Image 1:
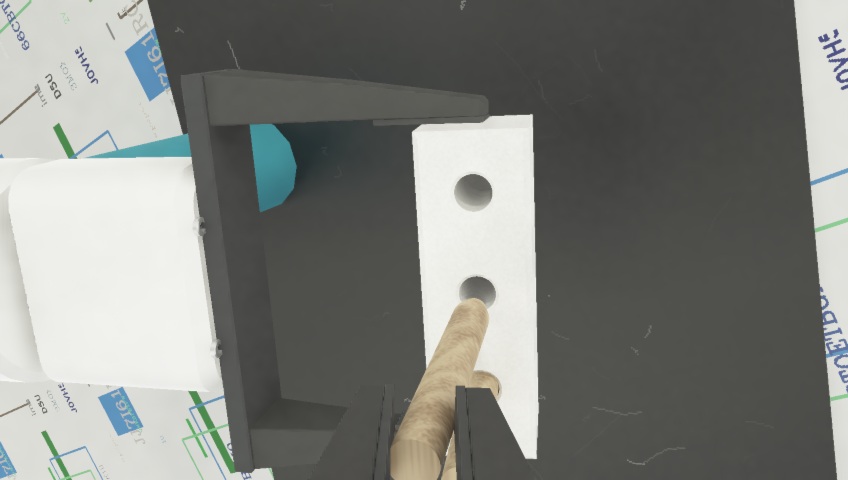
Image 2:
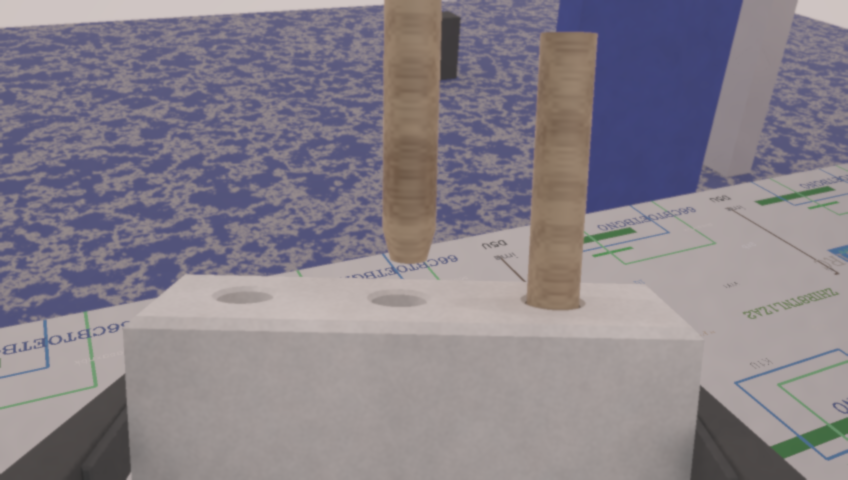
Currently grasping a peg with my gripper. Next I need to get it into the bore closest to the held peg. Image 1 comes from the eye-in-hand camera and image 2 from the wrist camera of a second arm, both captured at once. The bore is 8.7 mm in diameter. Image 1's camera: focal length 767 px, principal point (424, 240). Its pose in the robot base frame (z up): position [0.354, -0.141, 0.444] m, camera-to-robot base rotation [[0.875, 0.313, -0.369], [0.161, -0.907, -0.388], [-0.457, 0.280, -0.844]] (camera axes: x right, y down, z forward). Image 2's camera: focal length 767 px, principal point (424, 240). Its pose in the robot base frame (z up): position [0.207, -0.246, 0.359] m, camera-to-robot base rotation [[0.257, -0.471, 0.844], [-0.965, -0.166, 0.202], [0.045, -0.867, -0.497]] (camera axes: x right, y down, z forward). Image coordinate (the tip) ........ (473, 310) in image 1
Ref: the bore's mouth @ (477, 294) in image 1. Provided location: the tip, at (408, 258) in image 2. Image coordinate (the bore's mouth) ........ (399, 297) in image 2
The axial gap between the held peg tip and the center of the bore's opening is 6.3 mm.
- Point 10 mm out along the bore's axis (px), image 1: (472, 310)
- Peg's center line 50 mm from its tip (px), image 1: (431, 418)
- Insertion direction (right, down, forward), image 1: [0.16, -0.27, 0.95]
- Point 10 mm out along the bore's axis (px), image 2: (400, 235)
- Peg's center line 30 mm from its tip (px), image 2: (411, 59)
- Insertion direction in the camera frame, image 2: [-0.02, 0.98, 0.20]
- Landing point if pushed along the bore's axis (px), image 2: (407, 298)
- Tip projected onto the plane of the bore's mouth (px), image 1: (476, 300)

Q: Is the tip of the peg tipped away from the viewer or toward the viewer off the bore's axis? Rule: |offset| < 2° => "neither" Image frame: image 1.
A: neither

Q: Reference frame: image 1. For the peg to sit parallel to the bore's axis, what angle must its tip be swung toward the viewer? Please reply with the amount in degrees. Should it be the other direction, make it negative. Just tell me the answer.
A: -1

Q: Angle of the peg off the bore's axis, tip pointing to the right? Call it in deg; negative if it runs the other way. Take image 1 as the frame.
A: 2

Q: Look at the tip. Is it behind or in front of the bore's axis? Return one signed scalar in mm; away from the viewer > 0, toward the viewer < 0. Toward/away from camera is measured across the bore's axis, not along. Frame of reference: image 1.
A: 1

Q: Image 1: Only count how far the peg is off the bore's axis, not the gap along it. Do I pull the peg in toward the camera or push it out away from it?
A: Pull it in toward the camera, 1 mm.
